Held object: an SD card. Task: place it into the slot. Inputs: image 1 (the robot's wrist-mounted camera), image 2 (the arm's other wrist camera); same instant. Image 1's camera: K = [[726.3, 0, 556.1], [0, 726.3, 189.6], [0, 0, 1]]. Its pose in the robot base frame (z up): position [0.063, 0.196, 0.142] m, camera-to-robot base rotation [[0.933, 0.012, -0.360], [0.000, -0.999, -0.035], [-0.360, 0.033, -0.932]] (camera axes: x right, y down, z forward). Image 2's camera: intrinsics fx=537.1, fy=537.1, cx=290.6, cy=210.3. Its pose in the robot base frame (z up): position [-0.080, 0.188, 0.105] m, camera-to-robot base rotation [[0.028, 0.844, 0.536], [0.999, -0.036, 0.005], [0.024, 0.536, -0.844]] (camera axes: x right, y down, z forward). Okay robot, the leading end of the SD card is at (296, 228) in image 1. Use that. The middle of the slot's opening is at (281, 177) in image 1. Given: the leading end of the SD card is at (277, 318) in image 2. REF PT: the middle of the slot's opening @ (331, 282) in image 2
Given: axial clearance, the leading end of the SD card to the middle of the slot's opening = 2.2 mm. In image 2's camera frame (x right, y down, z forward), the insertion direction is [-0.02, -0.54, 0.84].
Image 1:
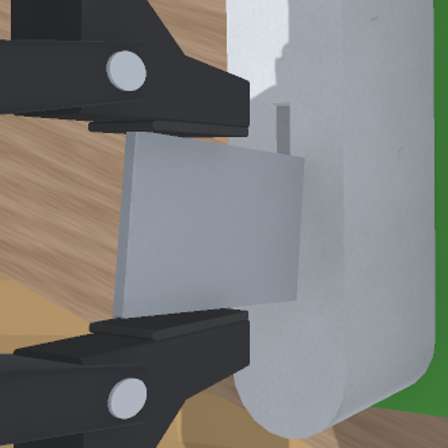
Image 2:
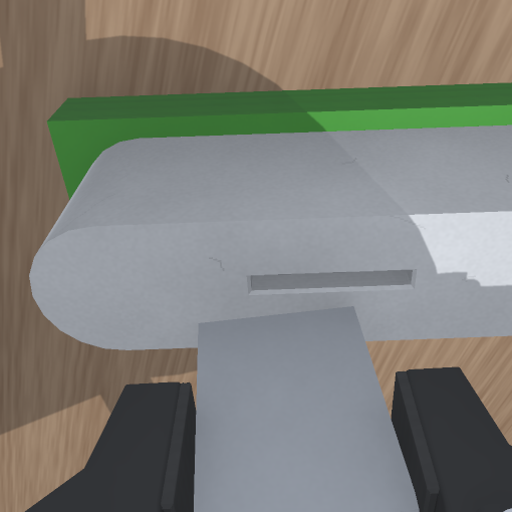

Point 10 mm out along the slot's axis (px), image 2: (338, 329)
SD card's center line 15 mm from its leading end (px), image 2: (289, 398)
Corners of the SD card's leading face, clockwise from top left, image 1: (295, 157), (305, 157), (297, 300), (287, 299)
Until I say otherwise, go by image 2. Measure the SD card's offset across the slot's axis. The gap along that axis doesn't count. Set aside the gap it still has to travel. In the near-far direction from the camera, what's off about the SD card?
It's too far from the camera.
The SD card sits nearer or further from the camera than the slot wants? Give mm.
Further, 5 mm.
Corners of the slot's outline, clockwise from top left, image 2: (250, 277), (413, 271), (411, 286), (251, 292)
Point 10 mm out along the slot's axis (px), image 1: (237, 178)
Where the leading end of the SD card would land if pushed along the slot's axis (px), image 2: (277, 308)
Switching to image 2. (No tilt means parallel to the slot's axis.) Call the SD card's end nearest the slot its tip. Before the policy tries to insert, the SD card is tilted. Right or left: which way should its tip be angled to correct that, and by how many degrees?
Right, 6 degrees
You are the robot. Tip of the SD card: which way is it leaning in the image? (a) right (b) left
b
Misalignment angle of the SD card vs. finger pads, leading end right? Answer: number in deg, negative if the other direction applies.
-5
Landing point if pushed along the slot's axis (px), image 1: (305, 227)
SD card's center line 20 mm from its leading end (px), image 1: (200, 225)
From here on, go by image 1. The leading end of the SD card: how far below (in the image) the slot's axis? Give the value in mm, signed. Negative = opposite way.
9
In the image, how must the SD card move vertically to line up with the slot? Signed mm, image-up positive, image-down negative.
+9 mm
